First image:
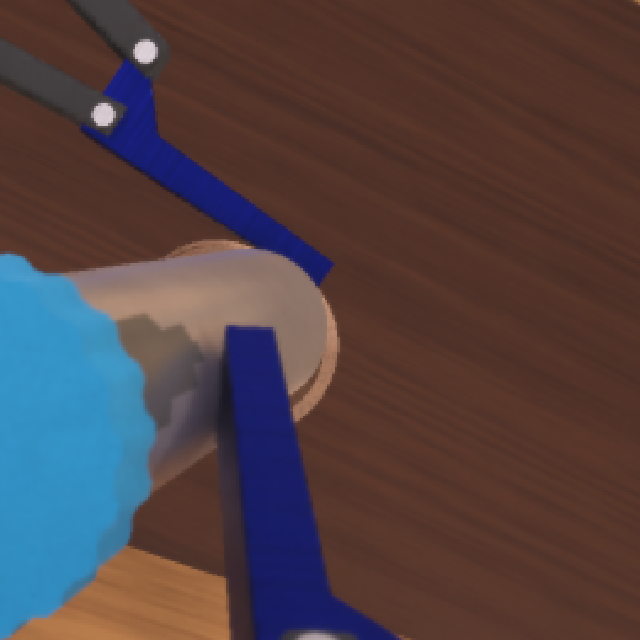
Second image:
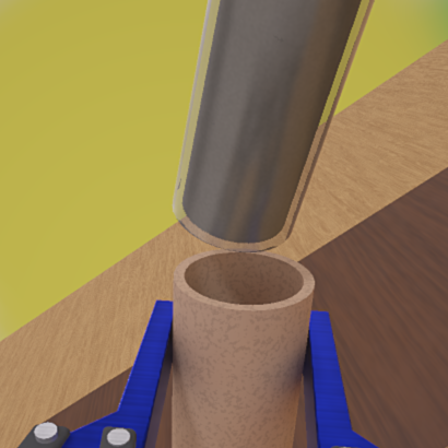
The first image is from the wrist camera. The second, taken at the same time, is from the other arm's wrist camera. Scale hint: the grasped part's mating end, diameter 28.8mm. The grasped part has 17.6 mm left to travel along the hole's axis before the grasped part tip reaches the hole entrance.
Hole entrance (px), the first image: [245, 347]
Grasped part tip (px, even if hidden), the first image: [248, 327]
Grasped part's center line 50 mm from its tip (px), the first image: [180, 353]
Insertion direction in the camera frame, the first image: [0.08, -0.12, 0.99]
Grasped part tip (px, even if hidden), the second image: [232, 215]
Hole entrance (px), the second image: [243, 276]
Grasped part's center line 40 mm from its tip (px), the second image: [277, 44]
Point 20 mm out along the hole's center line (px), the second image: [249, 200]
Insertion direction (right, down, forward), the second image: [-0.03, 0.86, 0.51]
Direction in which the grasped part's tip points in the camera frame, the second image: [-0.17, 0.68, 0.72]
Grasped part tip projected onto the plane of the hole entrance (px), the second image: [228, 282]
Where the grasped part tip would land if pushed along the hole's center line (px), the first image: [238, 319]

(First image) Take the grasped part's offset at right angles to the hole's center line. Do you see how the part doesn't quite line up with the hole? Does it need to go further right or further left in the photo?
It needs to go further right.

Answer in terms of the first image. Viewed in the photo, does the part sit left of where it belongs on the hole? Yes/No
Yes

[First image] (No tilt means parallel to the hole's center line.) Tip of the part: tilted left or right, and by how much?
Right by 18.1°

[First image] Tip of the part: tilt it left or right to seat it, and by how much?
Left by 18.1°

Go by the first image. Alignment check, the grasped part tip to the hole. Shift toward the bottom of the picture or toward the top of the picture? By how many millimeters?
Down, 5.4 mm

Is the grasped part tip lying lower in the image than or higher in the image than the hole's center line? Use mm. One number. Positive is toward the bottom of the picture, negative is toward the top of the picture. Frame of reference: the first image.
-5.4
